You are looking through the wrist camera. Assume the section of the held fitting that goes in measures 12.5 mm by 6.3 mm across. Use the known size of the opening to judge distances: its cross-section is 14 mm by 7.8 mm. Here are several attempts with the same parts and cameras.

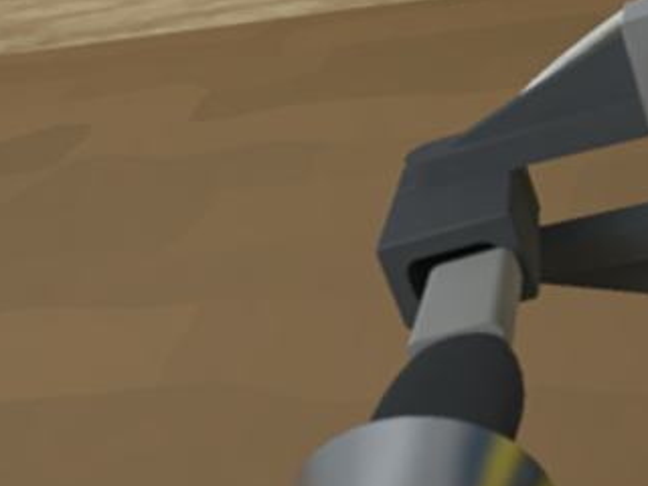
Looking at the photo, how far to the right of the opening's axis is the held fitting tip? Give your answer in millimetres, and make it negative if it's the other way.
2.8

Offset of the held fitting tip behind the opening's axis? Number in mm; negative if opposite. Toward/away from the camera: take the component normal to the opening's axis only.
-0.5

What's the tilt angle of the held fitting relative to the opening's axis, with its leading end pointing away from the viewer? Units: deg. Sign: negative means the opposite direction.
0
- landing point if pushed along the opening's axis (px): (476, 273)

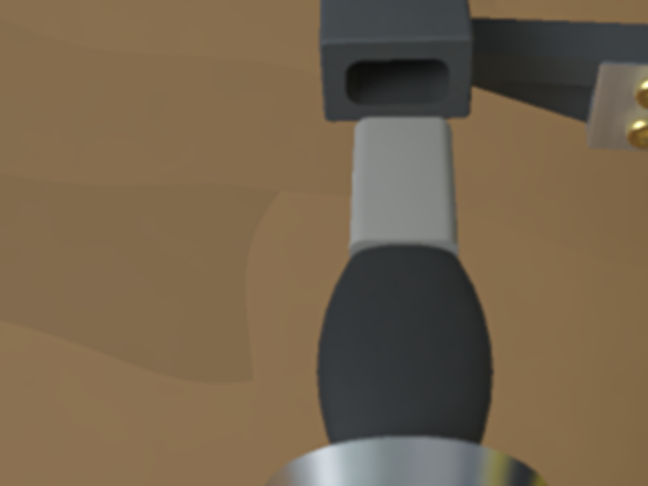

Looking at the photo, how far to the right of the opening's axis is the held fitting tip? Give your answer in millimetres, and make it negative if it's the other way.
0.3

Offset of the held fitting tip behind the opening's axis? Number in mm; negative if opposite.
1.5

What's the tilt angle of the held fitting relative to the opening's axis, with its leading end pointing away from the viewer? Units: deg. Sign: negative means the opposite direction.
0
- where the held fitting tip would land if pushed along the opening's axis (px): (400, 90)
